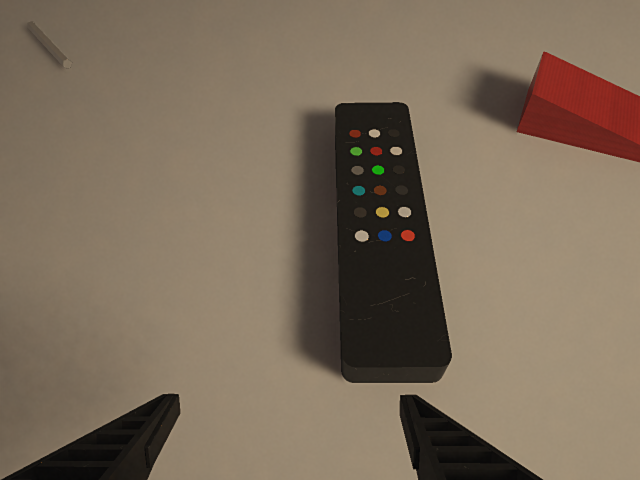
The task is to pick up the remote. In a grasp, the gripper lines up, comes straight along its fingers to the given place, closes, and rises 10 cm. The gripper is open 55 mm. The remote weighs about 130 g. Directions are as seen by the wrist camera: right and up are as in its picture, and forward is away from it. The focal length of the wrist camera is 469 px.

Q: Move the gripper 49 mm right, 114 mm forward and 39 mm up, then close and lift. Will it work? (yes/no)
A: no

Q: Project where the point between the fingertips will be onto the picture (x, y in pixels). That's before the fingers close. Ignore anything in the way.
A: (403, 244)
